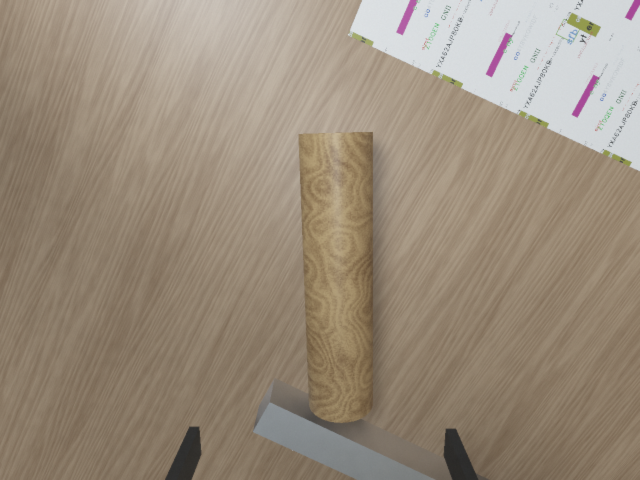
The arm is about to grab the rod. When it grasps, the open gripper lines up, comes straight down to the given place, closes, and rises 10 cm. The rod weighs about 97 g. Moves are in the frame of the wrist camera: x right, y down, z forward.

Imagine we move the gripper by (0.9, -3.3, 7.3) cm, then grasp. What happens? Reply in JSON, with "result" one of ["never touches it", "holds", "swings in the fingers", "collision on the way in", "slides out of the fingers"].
{"result": "never touches it"}

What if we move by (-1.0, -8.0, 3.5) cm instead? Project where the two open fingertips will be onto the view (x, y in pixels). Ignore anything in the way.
(199, 192) and (391, 192)

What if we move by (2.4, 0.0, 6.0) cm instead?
(290, 378) and (458, 378)
